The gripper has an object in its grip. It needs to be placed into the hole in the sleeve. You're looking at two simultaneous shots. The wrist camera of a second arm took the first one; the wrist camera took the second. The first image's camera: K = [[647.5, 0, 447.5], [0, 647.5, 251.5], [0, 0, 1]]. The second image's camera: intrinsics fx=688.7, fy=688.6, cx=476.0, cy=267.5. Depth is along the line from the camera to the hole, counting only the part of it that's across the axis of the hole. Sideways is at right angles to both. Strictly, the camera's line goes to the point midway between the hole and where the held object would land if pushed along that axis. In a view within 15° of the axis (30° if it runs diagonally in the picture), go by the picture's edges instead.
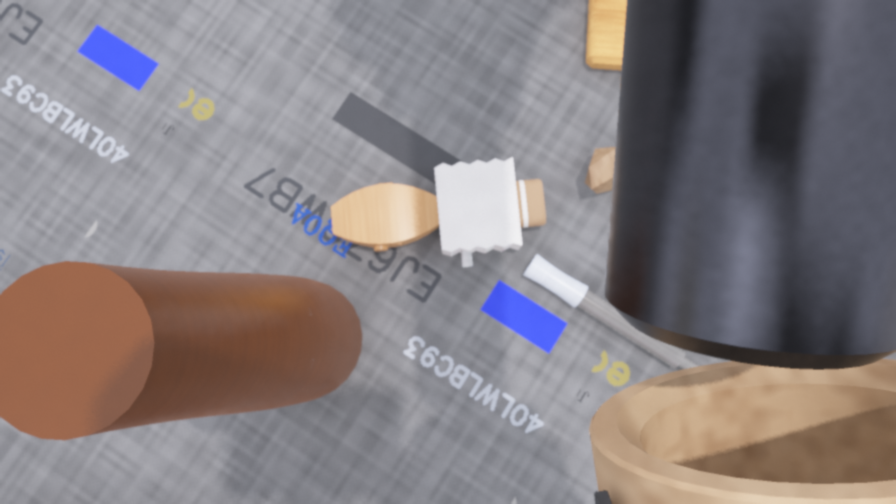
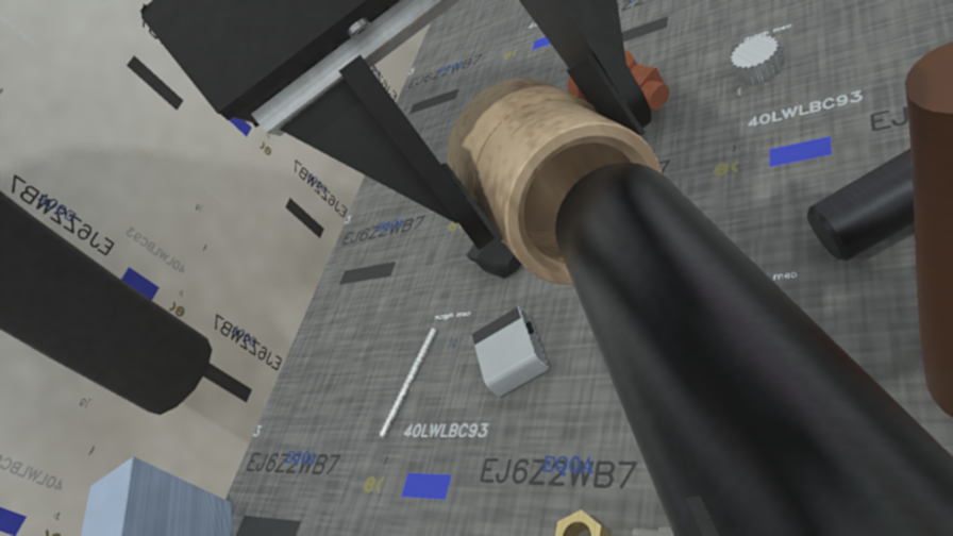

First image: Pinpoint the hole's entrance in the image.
(792, 408)
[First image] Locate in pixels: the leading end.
(745, 324)
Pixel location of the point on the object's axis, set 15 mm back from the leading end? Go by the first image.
(764, 169)
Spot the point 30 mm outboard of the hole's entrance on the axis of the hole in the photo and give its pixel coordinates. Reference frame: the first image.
(749, 89)
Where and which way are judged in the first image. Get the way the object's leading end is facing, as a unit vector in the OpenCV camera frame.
[-0.03, 0.98, 0.20]
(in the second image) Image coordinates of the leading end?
(617, 221)
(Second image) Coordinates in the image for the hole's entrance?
(587, 208)
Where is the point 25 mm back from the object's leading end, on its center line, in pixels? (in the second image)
(649, 270)
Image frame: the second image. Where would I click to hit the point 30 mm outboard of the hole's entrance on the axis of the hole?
(656, 262)
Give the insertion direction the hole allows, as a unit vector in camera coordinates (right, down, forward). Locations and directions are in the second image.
[-0.28, -0.41, 0.87]
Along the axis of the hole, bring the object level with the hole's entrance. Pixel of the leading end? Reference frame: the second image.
(600, 209)
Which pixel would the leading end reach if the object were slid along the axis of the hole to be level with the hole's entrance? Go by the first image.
(756, 404)
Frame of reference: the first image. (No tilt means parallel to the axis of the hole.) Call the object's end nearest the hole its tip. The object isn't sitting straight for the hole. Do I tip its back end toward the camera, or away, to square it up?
Away
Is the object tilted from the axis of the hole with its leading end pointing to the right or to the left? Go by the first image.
left
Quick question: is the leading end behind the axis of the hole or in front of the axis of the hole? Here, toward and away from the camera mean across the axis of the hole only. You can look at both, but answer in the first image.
behind
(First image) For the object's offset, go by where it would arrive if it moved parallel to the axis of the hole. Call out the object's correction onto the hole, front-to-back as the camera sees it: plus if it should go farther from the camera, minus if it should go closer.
-1.2 mm
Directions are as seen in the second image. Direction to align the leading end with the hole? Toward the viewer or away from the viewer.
toward
